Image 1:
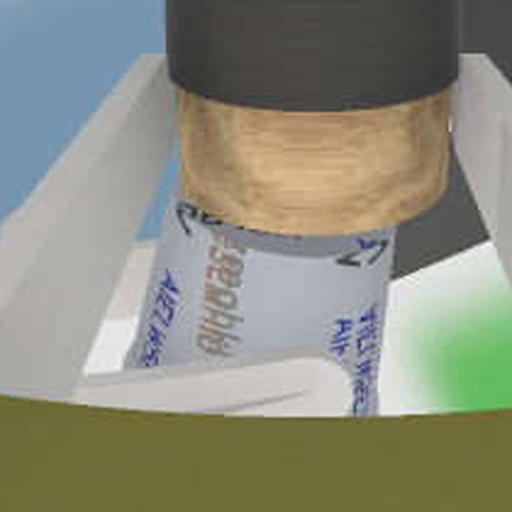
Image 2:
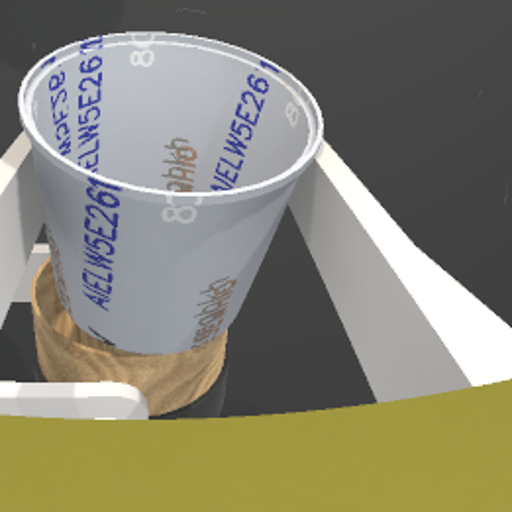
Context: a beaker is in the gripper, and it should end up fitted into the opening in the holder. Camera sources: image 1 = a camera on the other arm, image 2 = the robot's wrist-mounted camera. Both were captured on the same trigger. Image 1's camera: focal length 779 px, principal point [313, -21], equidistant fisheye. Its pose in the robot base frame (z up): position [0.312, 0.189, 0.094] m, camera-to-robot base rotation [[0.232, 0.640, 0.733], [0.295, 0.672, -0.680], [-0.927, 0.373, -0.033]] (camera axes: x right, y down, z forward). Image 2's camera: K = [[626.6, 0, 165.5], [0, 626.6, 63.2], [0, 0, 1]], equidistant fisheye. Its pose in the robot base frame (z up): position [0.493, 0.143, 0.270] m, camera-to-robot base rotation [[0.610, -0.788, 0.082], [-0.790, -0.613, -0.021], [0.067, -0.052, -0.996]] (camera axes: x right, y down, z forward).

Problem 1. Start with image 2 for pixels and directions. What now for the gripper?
Swing the beaker's rear end 4° left and 9° farther from the camera, pivoting on its leading end. Shift the beaker 5.1 mm left and 5.4 mm farther from the camera. Then guide it straight in.
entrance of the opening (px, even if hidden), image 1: [313, 174]
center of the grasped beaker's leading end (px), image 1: [285, 197]
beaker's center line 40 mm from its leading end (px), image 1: [259, 341]
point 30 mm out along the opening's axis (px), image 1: [313, 297]
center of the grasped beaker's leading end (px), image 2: [150, 279]
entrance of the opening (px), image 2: [131, 287]
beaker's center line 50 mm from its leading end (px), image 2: [170, 119]
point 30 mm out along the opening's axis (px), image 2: [131, 194]
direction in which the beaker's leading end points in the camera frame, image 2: [-0.10, 0.88, 0.46]
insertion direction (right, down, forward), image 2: [-0.03, 0.95, 0.31]
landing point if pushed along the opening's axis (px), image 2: [149, 300]
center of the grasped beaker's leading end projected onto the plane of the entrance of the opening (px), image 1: [285, 166]
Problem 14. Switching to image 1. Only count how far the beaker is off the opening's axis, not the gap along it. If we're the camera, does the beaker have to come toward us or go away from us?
toward us
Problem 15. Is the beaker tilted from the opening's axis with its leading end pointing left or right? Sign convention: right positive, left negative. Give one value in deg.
10
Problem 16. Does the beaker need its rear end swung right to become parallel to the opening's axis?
yes
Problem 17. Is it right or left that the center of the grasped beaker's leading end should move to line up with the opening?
right
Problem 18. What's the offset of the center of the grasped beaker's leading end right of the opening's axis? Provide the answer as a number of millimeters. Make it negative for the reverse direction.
-5.9
